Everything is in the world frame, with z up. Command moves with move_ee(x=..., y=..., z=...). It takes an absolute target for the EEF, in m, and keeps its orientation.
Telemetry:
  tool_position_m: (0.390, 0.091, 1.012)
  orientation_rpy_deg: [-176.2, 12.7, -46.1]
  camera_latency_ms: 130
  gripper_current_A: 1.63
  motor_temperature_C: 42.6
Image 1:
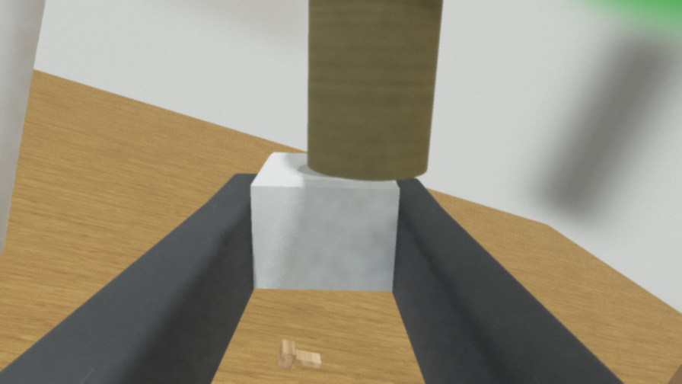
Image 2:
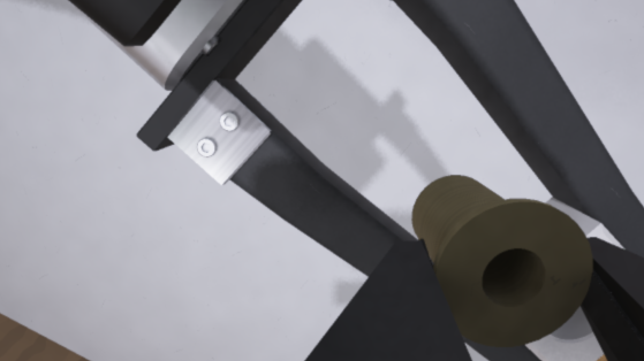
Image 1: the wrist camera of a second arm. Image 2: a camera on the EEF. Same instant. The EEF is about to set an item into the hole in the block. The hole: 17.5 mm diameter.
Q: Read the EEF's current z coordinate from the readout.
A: 1.012
